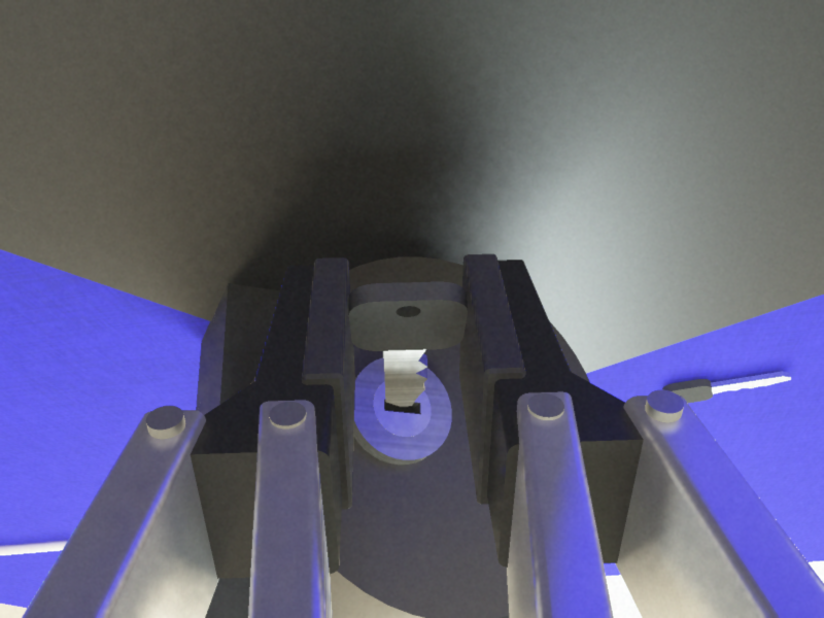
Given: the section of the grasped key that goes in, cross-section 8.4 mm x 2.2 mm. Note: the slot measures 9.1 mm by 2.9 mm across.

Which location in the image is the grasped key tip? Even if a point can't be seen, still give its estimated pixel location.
(405, 401)
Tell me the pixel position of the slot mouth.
(402, 406)
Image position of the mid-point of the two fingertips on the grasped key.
(406, 320)
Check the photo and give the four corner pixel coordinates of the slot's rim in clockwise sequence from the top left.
(384, 399), (420, 402), (420, 414), (384, 410)
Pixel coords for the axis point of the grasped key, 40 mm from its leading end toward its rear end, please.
(407, 317)
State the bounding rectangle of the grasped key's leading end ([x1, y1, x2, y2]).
[399, 396, 411, 406]
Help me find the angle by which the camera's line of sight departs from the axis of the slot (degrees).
30°
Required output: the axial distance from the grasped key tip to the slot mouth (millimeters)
14.6 mm
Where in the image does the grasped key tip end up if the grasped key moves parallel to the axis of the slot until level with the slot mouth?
(381, 422)
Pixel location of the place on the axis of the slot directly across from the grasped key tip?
(428, 384)
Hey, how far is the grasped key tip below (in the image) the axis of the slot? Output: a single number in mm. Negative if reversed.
4.6
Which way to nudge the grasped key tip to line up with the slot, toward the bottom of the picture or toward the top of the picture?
up
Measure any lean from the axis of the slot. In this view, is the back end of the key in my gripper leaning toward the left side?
Yes
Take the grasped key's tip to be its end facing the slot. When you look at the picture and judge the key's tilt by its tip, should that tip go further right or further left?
The tip should go further left.
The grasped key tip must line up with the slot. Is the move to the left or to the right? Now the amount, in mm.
right, 5.2 mm
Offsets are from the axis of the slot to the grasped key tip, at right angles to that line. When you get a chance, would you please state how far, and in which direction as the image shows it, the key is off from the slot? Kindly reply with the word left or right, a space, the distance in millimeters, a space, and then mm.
left 5.2 mm
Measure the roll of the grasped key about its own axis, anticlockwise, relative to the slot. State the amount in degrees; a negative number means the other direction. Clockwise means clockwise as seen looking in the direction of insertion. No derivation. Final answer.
0
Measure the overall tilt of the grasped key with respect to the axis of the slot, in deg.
22°
